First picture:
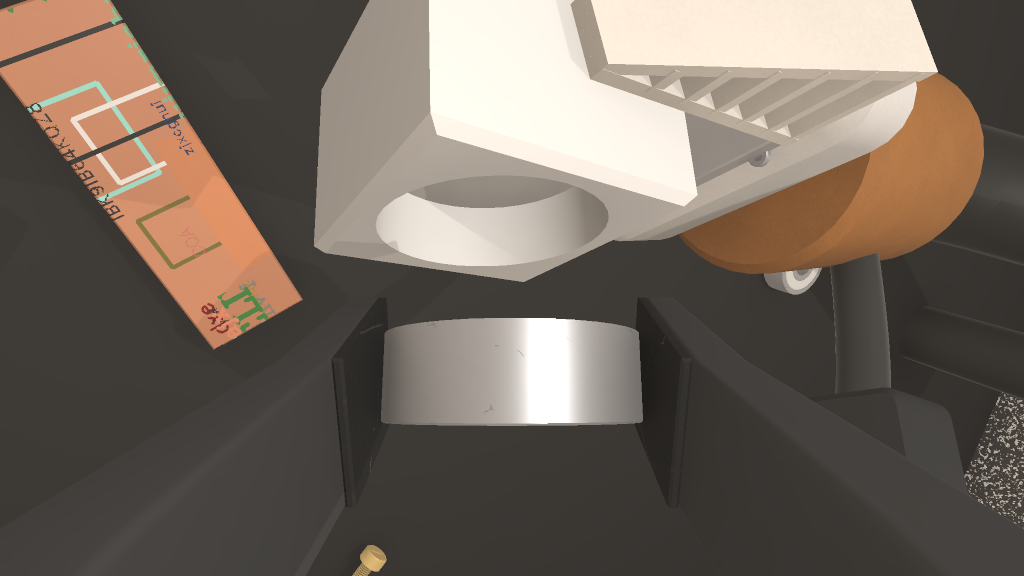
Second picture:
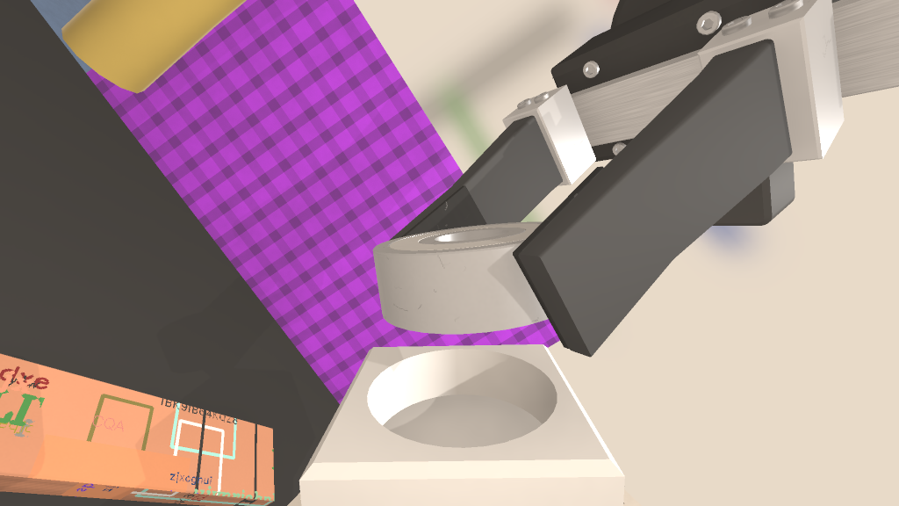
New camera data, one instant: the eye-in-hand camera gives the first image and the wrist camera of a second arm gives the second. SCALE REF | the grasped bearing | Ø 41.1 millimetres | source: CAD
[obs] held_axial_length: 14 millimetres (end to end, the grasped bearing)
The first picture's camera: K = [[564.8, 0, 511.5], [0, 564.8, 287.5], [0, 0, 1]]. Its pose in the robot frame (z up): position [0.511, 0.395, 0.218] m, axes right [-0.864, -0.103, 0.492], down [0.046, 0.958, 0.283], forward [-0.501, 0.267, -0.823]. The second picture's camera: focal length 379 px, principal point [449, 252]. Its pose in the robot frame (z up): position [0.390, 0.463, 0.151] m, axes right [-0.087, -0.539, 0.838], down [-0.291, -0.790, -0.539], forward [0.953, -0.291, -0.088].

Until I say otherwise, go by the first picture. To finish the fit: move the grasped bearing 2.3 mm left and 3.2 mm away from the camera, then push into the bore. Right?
Not yet. Swing the grasped bearing's rear end 3° right and 4° toward the camera, pivoting on its leading end. Then make that move, and slide it straight in.
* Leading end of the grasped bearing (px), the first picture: [511, 336]
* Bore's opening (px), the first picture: [493, 229]
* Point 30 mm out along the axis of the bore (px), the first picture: [501, 397]
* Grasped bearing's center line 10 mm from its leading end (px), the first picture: [512, 398]
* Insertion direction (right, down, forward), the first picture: [-0.05, -0.96, 0.28]
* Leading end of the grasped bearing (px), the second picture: [478, 297]
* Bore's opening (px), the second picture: [461, 386]
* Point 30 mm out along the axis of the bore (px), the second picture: [458, 254]
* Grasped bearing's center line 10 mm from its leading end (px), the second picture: [473, 252]
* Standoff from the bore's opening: 20.5 mm
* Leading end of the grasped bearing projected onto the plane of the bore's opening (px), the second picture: [479, 386]
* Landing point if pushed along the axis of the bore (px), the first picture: [505, 222]
